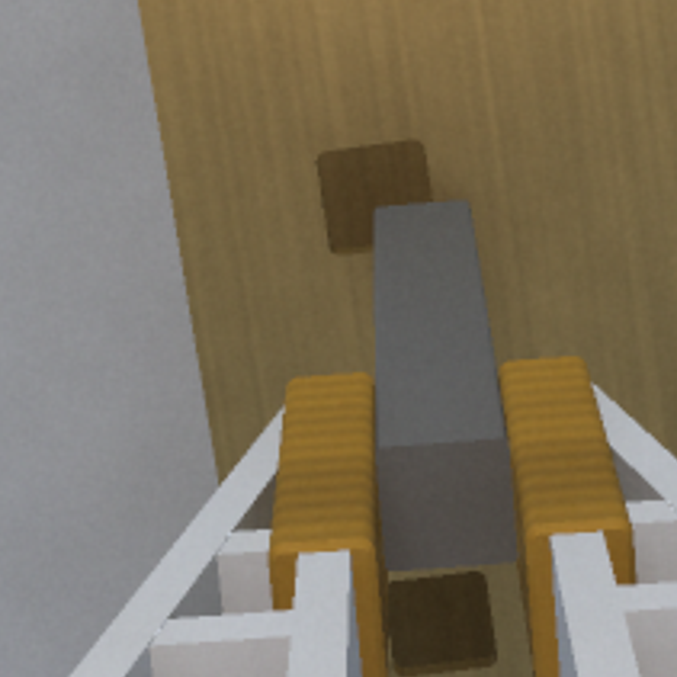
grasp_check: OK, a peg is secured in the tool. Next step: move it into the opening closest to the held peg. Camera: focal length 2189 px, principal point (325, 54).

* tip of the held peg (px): (425, 249)
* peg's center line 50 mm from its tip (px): (440, 432)
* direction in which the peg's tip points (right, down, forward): [0.02, -0.21, 0.98]
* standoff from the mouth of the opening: 1.1 mm
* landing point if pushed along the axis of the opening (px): (425, 246)
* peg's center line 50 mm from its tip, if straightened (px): (440, 432)
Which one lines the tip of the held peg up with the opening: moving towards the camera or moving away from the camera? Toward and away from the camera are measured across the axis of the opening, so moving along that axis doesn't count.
towards
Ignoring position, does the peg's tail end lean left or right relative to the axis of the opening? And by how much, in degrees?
0°
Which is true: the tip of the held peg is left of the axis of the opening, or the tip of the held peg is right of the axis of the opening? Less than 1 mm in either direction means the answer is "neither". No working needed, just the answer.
right
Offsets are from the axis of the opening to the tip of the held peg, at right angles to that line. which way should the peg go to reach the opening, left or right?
left
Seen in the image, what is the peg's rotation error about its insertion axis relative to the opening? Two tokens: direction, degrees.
clockwise 3
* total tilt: 0°
